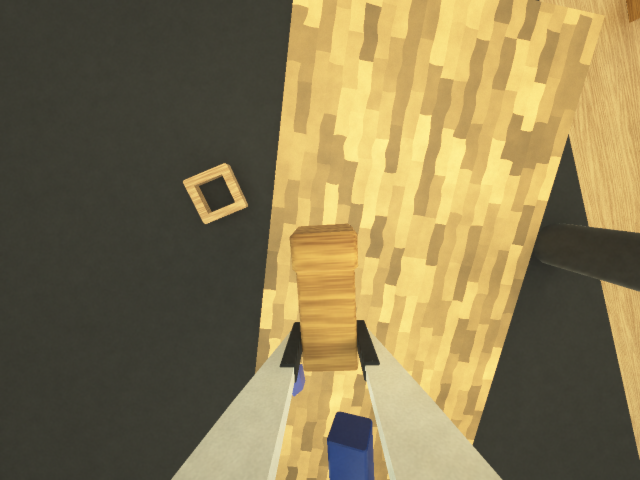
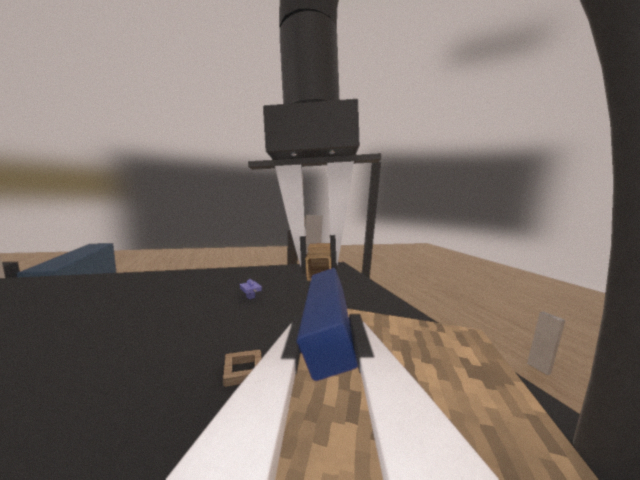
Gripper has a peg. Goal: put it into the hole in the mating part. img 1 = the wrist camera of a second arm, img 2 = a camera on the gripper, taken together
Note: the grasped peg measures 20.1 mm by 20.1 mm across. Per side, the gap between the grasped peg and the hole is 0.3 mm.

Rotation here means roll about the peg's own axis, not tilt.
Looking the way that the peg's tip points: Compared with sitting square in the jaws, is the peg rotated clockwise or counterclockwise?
Counterclockwise
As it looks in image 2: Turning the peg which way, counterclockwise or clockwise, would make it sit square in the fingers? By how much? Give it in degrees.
18° clockwise
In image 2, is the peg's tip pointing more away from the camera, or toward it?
Away
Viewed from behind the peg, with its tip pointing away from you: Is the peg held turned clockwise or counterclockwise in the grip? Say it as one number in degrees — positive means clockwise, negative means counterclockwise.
-18
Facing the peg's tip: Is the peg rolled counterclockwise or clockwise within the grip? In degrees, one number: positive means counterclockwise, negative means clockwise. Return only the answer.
-18
